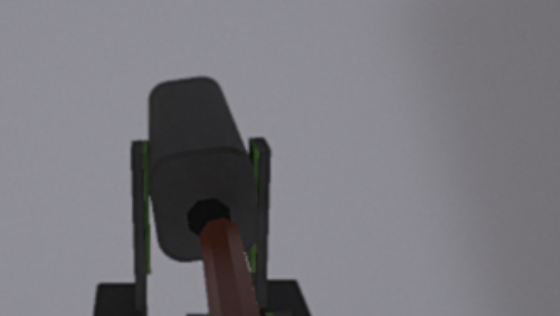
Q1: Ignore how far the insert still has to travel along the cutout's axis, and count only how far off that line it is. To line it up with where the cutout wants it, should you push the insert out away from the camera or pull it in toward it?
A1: Pull in
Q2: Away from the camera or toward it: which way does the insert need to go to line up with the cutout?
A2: toward
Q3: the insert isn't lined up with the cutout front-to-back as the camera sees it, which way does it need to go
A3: forward, toward the camera
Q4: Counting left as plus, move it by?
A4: 1.7 mm
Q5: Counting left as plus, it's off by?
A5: -1.7 mm
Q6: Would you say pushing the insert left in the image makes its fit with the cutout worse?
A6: No
